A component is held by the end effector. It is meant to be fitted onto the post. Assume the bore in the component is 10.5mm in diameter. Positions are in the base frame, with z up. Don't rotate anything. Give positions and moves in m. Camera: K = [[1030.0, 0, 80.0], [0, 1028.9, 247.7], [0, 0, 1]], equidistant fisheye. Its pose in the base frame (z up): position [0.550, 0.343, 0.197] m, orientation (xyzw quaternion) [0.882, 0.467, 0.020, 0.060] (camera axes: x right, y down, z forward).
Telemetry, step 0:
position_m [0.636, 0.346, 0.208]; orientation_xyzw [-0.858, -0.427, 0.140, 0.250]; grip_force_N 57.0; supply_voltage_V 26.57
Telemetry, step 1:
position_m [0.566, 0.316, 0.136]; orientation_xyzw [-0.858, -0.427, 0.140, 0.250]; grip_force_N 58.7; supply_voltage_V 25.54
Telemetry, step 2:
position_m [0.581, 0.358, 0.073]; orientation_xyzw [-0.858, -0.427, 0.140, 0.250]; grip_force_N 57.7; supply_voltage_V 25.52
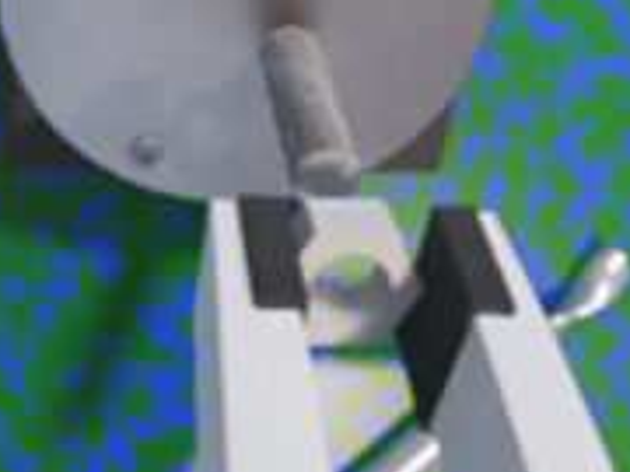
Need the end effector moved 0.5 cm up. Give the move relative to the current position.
[0.000, 0.000, 0.005]
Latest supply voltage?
25.52 V
